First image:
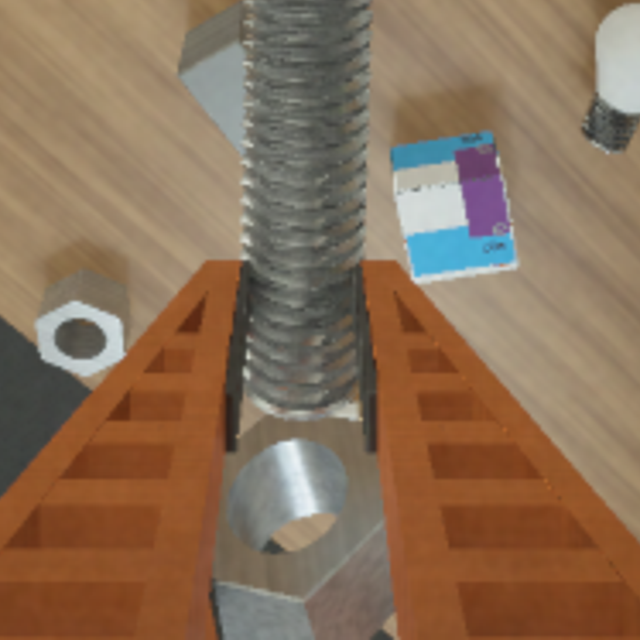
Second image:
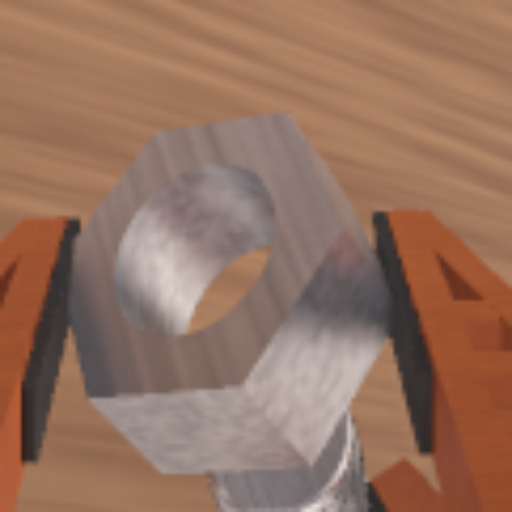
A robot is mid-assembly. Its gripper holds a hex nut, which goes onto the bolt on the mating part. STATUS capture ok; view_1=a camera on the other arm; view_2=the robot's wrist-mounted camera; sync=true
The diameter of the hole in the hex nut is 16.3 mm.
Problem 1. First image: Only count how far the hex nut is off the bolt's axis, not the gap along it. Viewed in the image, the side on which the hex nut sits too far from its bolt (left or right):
Left
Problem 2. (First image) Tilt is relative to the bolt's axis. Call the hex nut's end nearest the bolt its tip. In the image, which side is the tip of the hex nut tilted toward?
Left
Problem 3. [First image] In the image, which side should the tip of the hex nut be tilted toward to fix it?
Right
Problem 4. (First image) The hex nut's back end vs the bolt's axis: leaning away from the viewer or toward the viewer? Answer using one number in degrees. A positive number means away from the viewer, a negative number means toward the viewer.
8
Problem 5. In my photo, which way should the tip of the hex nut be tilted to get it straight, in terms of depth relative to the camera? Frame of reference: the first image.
Away from the camera
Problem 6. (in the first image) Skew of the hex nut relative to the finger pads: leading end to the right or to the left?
left
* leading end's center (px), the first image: (286, 493)
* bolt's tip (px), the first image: (300, 380)
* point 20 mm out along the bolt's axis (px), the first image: (297, 517)
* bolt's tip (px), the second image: (276, 432)
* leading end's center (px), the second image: (260, 326)
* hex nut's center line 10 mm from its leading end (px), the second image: (211, 267)
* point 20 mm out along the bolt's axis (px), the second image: (242, 315)
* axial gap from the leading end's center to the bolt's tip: 16.7 mm
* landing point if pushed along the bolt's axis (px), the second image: (287, 422)
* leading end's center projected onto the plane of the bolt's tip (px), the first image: (289, 378)
